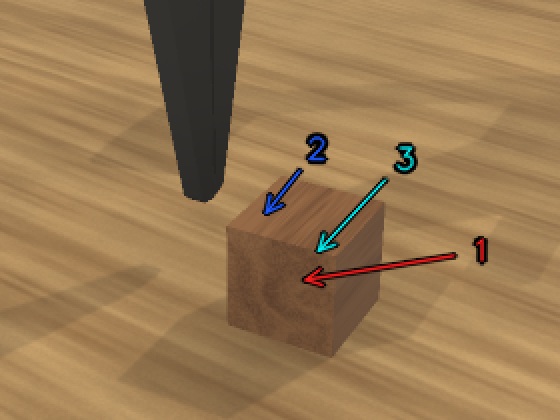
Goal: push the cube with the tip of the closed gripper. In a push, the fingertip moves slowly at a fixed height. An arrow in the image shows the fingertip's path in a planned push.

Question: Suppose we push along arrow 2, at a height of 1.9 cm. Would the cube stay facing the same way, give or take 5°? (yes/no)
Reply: no
